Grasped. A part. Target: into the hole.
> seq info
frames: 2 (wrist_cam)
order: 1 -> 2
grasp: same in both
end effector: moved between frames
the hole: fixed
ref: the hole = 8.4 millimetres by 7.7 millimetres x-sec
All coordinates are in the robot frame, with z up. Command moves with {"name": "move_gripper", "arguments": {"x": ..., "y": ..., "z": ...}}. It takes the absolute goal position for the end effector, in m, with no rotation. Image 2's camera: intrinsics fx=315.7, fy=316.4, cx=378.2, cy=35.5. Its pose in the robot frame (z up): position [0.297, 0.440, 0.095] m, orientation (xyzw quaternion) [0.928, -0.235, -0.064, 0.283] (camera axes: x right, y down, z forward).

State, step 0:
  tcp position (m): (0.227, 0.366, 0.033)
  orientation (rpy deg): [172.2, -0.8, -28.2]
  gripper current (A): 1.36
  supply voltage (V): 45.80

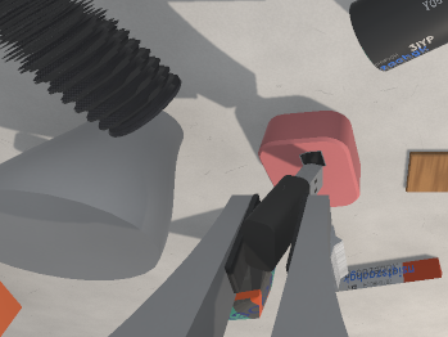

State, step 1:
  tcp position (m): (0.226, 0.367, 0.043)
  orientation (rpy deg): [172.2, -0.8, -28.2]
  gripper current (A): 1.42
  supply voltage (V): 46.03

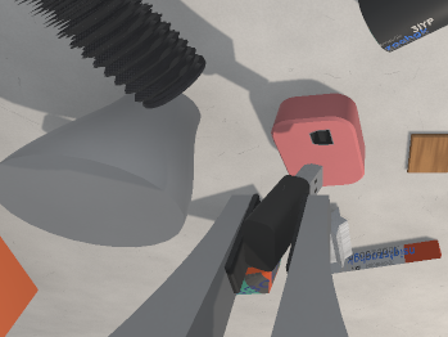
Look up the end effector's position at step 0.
(0.227, 0.366, 0.033)

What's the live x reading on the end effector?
0.226 m

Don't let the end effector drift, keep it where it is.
{"name": "move_gripper", "arguments": {"x": 0.226, "y": 0.367, "z": 0.043}}
